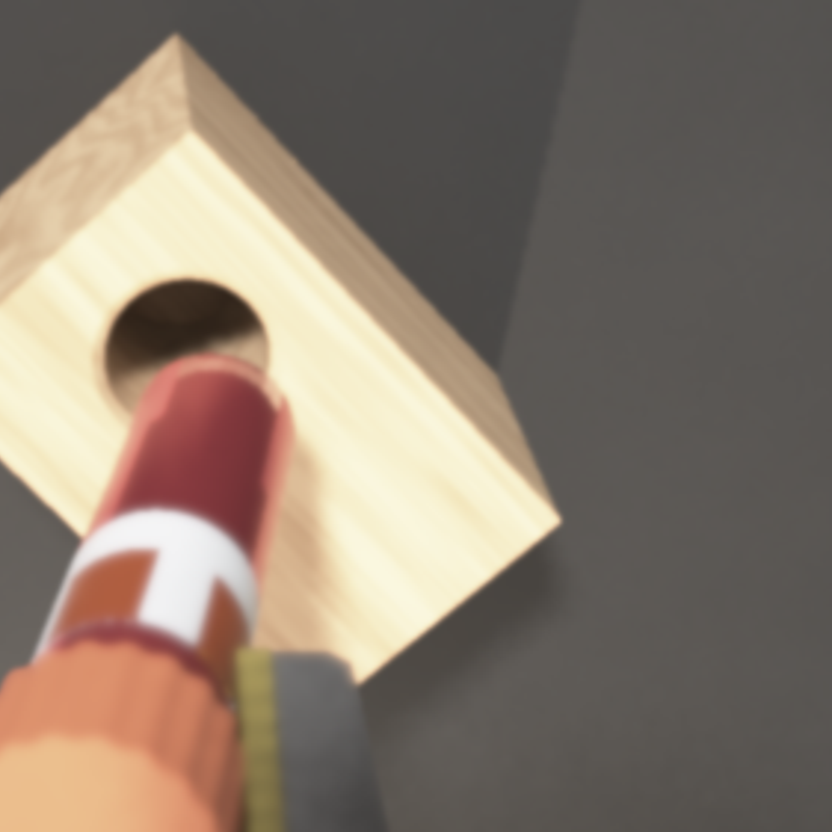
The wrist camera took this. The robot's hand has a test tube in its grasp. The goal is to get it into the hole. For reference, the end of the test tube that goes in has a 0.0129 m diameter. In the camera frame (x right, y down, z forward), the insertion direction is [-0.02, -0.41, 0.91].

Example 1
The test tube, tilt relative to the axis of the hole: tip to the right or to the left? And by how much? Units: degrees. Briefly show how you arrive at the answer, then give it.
Tip at [216, 426]
50 mm back along its center line: [125, 720]
If it were straight, that would be at [257, 741]
The difference has a component of 128.5 px to the left
At about 16.59 px/mm, that's 128.5 / 16.59 = 7.7 mm
Its tail end leans asin(7.7 / 50) = 9° that way, so its tip points to the right
=> 9 degrees right
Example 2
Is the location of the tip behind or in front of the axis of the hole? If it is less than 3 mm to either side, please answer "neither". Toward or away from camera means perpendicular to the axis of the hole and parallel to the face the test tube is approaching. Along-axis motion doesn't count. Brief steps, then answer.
Tip at [216, 426], hole at [187, 361]
Gap along the axis ≈ 14.4 mm
Pushed straight in, it lands at [208, 362]
Its miss has a component of 3.7 px away from the viewer
Scale that way ≈ 10.95 px/mm
Offset = 3.7 / 10.95 = 0.3 mm
=> neither
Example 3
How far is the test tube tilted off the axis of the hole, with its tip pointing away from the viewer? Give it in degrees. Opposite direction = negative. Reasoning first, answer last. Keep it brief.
Tip at [216, 426]
50 mm back along its center line: [125, 720]
If it were straight, that would be at [257, 741]
The difference has a component of 31.0 px toward the viewer
At about 14.46 px/mm, that's 31.0 / 14.46 = 2.1 mm
Its tail end leans asin(2.1 / 50) = 2° that way, so its tip points away from the viewer
=> 2
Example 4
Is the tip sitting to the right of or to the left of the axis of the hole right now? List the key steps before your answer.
Tip at [216, 426], hole at [187, 361]
Gap along the axis ≈ 14.4 mm
Pushed straight in, it lands at [208, 362]
Its miss has a component of 20.2 px to the right
Scale that way ≈ 11.7 px/mm
Offset = 20.2 / 11.7 = 1.7 mm
=> Right
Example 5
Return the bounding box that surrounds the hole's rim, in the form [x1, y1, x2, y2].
[103, 281, 272, 439]
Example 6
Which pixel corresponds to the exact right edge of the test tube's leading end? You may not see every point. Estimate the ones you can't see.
[288, 421]
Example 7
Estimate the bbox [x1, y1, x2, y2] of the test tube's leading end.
[145, 358, 288, 493]
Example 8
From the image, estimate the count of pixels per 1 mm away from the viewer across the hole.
11.0
